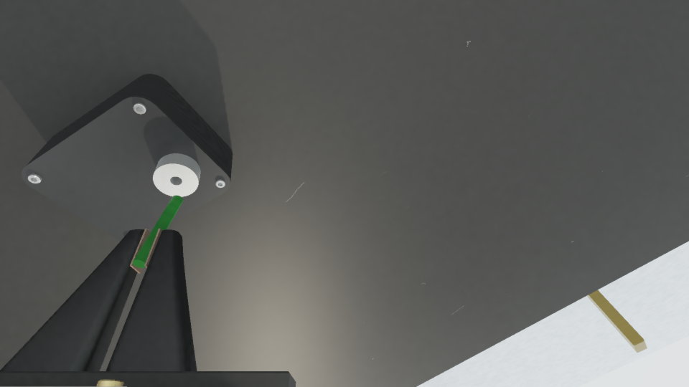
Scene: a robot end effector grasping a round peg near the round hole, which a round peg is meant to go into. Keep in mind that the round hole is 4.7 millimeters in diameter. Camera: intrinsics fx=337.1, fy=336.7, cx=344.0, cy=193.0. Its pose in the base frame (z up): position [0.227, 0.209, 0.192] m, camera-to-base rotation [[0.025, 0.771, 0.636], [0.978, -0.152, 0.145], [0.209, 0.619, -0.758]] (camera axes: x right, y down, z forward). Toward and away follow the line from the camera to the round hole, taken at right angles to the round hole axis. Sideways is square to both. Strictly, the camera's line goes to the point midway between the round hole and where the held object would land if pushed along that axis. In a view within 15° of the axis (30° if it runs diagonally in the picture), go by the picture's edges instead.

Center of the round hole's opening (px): (176, 180)
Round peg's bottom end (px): (177, 199)
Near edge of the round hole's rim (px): (177, 176)
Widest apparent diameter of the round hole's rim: 12 px
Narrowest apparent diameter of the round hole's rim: 9 px
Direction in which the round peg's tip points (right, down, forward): [0.00, -0.63, 0.77]
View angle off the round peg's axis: 47°
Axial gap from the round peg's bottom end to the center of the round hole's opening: 10.7 mm
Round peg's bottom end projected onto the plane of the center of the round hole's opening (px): (181, 183)
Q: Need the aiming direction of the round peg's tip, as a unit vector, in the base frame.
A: [0.00, 0.21, -0.98]
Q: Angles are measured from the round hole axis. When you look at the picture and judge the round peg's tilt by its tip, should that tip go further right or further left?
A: The tip should go further left.
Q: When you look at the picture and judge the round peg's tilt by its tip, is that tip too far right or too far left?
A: The tip is too far right.
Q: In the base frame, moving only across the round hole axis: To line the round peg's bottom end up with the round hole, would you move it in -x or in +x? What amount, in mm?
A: 1.8 mm -x
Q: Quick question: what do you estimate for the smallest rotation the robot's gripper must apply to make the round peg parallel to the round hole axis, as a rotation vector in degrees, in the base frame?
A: [-12, 0, 0]
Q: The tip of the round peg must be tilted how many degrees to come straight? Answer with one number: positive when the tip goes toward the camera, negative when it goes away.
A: -6°
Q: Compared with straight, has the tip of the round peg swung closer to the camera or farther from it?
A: closer
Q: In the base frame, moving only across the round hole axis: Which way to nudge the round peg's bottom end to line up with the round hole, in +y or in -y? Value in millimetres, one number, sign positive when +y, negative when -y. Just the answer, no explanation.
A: -1.7
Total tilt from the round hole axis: 12°
